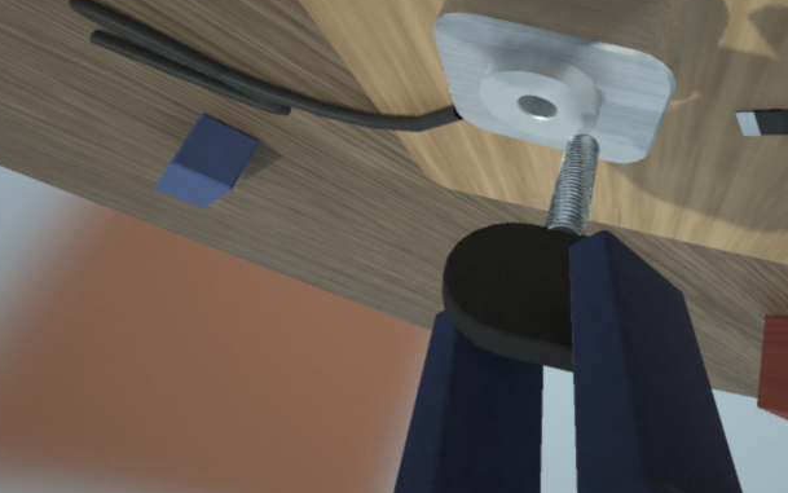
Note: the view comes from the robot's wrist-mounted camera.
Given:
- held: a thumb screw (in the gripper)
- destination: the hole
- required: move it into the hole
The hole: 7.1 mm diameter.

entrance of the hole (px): [537, 108]
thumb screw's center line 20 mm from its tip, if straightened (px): [553, 256]
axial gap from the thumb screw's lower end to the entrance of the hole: 3.1 mm

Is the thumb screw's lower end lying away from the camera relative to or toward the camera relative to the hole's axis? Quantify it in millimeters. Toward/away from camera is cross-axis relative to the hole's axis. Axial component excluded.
3.2 mm away
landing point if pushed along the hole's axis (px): [587, 132]
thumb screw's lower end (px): [582, 147]
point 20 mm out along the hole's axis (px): [502, 214]
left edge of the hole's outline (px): [517, 102]

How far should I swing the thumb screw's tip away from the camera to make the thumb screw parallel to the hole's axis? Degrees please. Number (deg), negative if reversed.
-32

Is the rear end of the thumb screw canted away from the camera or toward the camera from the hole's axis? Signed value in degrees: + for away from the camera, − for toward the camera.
-32
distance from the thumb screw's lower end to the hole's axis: 10.1 mm
